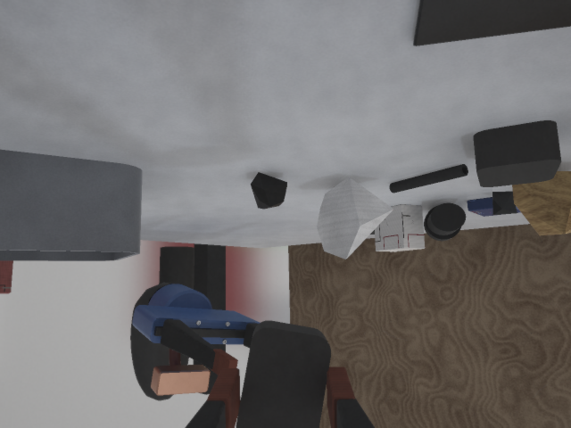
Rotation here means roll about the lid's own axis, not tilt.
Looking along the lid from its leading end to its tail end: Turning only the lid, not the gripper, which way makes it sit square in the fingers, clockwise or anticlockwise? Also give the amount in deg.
clockwise, 11°
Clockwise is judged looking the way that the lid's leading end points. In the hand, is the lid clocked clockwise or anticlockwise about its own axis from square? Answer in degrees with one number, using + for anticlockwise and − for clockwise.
-11
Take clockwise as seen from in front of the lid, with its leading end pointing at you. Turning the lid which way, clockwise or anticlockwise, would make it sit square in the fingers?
clockwise
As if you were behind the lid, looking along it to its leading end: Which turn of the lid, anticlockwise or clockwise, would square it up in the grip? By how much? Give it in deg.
anticlockwise, 11°
